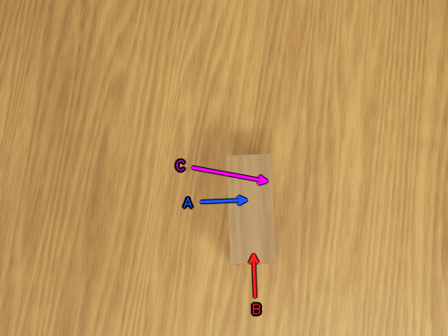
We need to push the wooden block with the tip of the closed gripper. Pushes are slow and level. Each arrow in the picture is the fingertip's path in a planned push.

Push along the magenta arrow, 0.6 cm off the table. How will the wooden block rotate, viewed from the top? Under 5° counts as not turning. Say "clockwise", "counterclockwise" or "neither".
clockwise
